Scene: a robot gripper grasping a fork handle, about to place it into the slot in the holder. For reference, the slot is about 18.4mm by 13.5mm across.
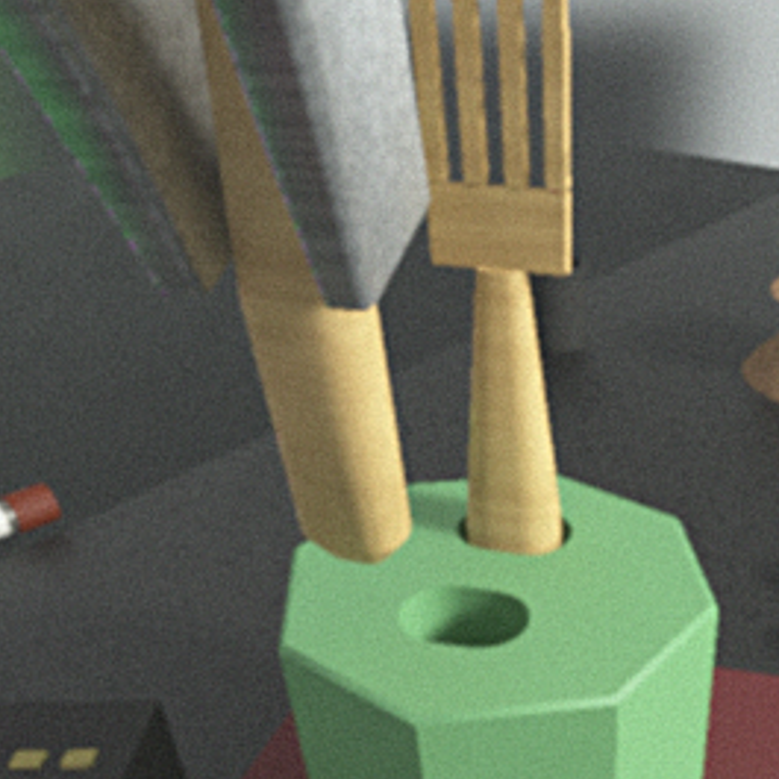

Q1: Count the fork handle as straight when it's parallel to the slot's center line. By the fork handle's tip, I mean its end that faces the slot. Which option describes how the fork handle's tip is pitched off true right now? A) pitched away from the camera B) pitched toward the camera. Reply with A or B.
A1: A
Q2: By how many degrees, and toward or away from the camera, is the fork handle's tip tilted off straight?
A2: 10.8 degrees, away from the camera.
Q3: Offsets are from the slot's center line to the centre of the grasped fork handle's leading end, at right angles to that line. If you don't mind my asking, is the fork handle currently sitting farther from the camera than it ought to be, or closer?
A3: farther
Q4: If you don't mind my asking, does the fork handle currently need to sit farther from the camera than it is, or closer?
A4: closer
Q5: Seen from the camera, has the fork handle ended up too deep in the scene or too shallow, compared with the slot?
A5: Too deep
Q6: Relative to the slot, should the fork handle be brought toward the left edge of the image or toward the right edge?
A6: It should be brought toward the right edge.
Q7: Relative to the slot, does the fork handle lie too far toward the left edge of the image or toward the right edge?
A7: It lies too far toward the left edge.
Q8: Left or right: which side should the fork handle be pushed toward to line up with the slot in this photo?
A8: right
